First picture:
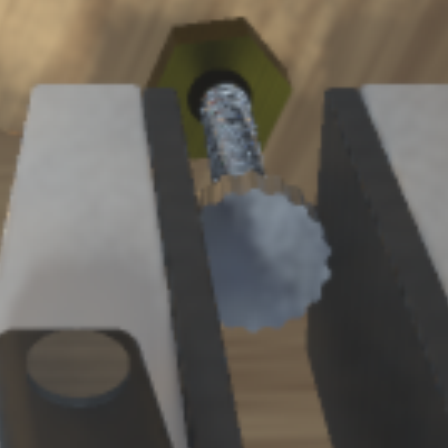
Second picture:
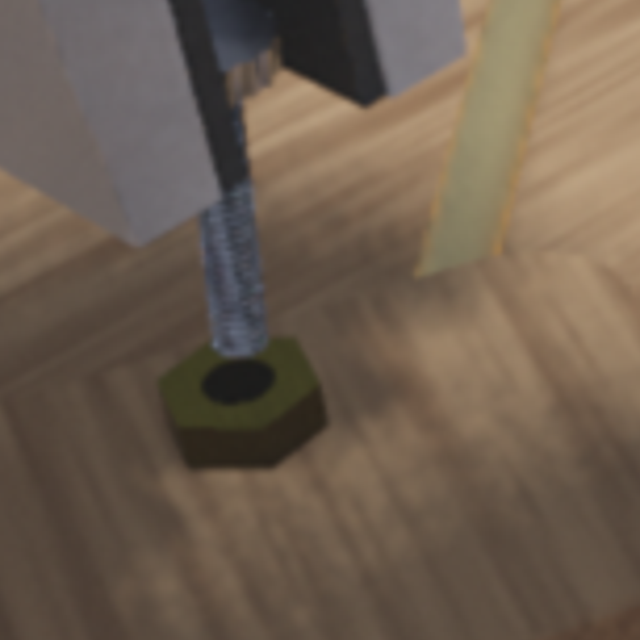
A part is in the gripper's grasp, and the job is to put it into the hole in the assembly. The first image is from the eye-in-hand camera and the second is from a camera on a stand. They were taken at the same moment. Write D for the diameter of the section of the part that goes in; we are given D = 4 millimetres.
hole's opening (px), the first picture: (219, 98)
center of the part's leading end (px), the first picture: (225, 106)
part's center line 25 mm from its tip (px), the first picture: (251, 247)
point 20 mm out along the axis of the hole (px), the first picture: (247, 223)
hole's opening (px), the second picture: (238, 381)
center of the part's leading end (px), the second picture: (240, 341)
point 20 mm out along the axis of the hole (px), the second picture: (189, 154)
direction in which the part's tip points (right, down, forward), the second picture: [-0.04, 0.75, 0.66]
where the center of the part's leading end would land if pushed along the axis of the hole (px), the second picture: (250, 389)
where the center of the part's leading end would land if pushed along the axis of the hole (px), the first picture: (220, 82)
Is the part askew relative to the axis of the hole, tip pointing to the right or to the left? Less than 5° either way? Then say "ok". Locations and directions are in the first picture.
ok
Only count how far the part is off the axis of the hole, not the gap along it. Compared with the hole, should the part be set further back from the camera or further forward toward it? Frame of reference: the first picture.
Further back
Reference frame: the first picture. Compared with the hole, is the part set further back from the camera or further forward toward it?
Further forward
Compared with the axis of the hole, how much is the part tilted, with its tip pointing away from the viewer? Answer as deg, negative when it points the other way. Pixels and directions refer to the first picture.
5.3
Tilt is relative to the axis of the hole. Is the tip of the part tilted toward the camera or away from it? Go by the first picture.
away
